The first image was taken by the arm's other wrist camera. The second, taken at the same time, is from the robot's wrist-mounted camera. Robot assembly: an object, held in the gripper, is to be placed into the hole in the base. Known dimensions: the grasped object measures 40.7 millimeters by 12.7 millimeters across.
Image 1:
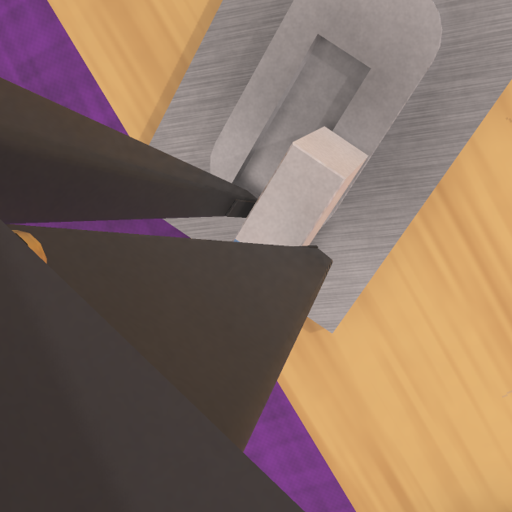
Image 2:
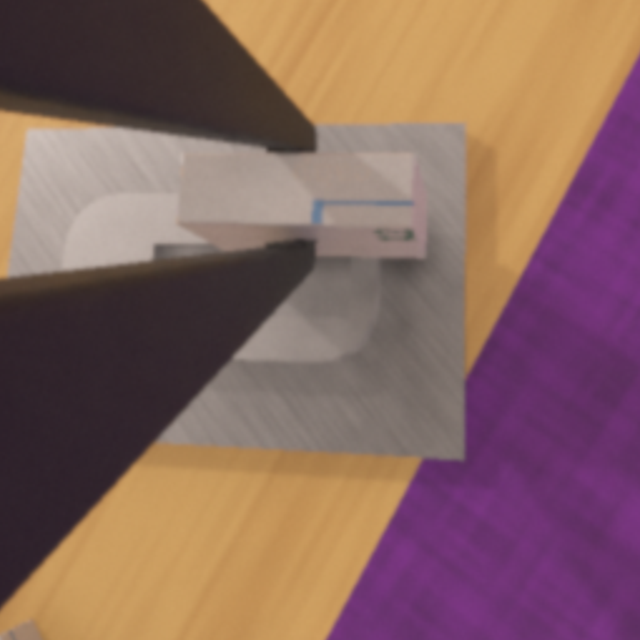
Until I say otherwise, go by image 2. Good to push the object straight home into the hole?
Not yet. Move the object 16.6 mm to the left and 10.7 mm toward the bottom of the picture. Then push it straight in.
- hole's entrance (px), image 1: (297, 129)
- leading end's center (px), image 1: (303, 208)
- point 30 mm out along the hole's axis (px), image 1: (261, 145)
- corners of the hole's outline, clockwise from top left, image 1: (317, 33), (371, 68), (279, 216), (231, 184)
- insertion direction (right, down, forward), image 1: [0.22, -0.26, 0.94]
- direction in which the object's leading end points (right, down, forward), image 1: [0.22, -0.26, 0.94]
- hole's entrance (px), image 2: (248, 279)
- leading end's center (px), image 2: (327, 225)
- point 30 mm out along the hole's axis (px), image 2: (198, 255)
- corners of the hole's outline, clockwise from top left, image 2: (153, 243), (352, 245), (349, 318), (147, 312)
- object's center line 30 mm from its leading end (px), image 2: (294, 190)
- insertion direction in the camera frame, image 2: [0.17, 0.23, 0.96]
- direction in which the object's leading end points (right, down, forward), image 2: [0.17, 0.23, 0.96]
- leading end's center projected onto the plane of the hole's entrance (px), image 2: (327, 225)
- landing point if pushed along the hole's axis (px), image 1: (303, 208)

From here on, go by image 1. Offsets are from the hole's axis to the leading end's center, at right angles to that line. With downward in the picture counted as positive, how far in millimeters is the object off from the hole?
+19.7 mm

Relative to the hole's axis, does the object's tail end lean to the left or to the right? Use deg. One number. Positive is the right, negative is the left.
0
